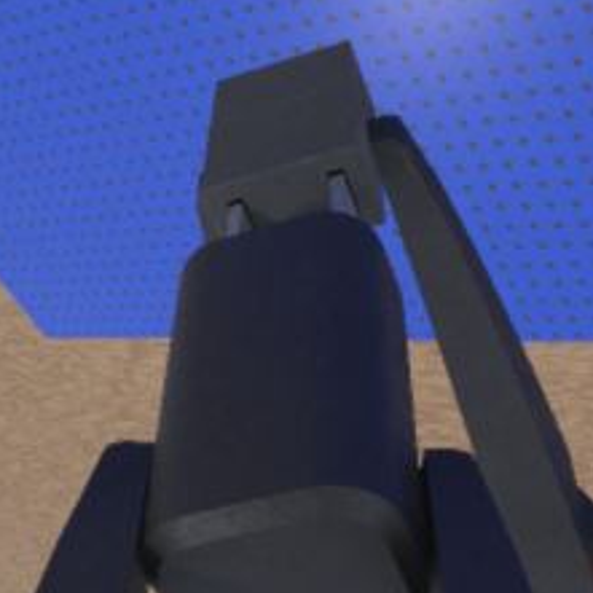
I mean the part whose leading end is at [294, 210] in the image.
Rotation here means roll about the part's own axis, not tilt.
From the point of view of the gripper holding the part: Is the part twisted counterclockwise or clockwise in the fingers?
counterclockwise

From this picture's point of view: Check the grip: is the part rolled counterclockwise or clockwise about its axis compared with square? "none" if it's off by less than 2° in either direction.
counterclockwise
